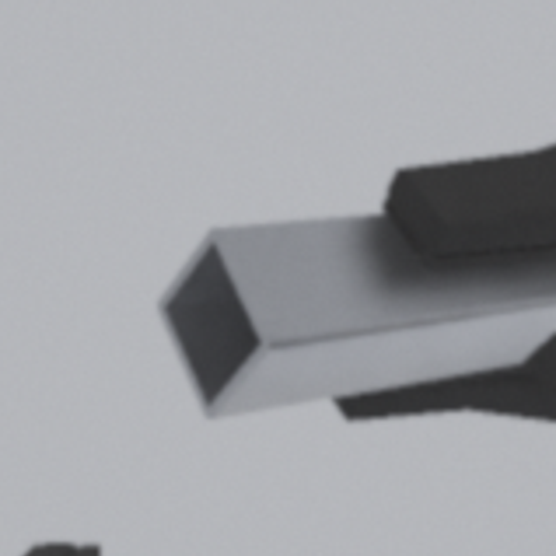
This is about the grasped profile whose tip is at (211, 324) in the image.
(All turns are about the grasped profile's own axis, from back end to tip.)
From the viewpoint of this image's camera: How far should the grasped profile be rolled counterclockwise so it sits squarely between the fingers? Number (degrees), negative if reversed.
14
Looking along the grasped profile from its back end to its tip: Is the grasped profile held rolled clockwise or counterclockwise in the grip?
counterclockwise
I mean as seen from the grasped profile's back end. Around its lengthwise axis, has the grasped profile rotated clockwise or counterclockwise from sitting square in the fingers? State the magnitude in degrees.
14° counterclockwise
